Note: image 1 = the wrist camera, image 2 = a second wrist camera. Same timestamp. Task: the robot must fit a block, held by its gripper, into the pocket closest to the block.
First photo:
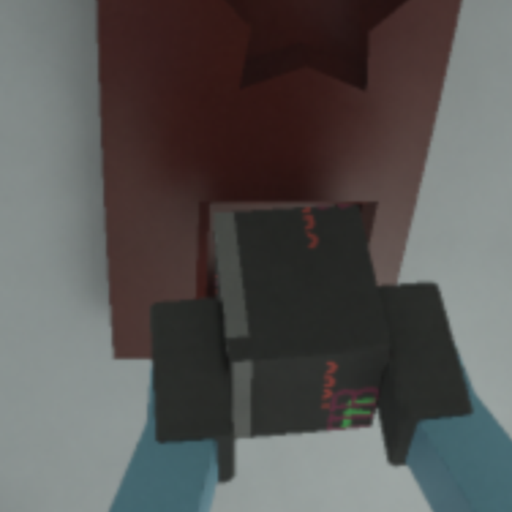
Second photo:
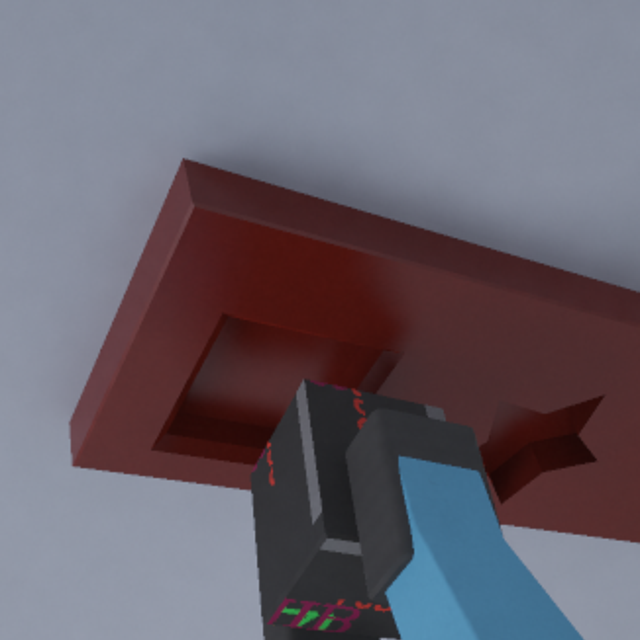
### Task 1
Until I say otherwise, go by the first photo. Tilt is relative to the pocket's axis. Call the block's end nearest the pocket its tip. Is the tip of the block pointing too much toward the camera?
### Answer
Yes
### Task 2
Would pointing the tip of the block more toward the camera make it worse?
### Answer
Yes
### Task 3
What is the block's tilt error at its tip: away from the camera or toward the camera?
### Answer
The tip is off by 6° toward the camera.
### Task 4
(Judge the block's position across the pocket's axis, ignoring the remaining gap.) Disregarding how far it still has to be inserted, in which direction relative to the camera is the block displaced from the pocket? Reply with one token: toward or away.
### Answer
toward
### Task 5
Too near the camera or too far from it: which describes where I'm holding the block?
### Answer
Too near the camera.
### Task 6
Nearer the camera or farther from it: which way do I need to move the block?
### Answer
Farther from it.
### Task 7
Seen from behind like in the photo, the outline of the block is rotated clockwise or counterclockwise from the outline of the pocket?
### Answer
counterclockwise
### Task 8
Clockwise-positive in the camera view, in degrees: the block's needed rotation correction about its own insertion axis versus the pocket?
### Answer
4°
